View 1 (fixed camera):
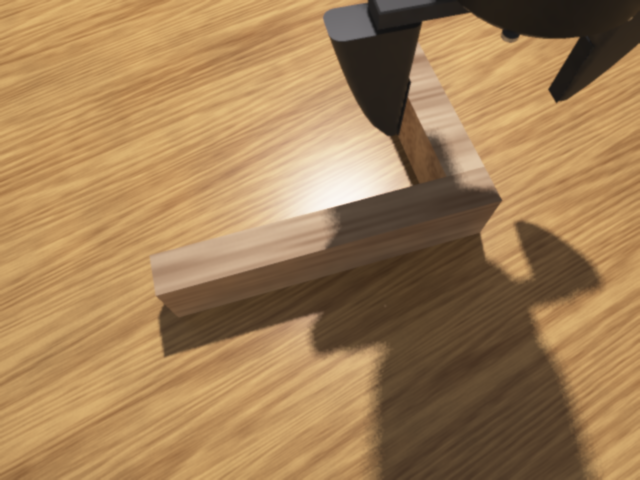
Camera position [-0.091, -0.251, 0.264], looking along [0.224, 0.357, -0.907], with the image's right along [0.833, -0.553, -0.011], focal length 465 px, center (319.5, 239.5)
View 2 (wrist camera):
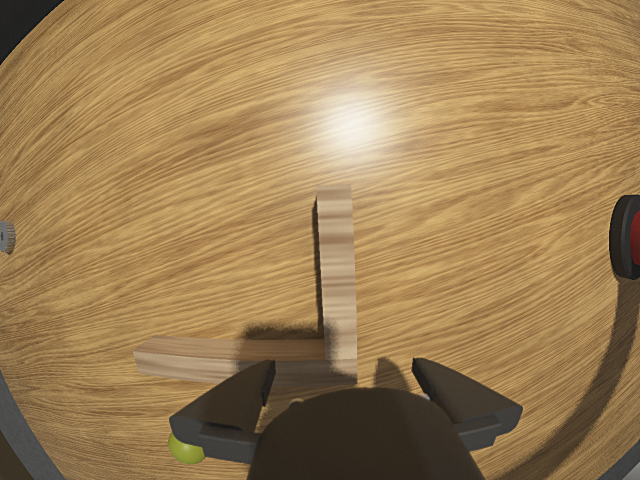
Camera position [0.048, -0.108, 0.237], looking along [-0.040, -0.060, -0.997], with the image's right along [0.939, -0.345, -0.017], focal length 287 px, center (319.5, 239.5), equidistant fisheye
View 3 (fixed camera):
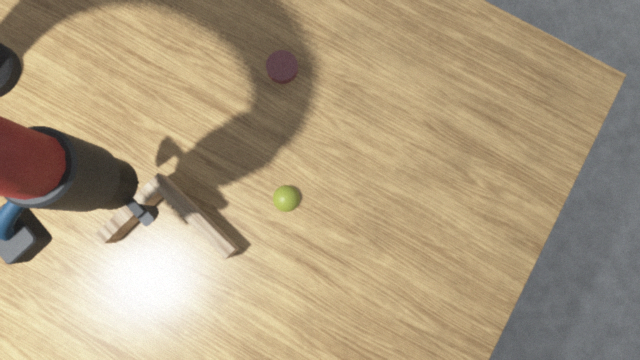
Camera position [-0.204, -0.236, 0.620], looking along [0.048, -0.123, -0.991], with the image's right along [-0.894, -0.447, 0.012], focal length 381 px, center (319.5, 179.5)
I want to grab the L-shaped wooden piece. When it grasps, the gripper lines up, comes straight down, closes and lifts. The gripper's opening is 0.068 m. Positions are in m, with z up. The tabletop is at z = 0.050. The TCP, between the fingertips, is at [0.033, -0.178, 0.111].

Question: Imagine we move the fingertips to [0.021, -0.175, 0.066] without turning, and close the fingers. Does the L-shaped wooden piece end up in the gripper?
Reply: Yes

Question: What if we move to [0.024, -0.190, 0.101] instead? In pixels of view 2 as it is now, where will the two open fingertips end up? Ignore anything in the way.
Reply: [272, 377] and [396, 376]

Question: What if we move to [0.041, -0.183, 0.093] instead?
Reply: [297, 353] and [417, 349]

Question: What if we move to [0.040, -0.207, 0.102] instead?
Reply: [310, 396] and [429, 390]

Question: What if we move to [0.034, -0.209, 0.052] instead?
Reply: [306, 361] and [400, 358]
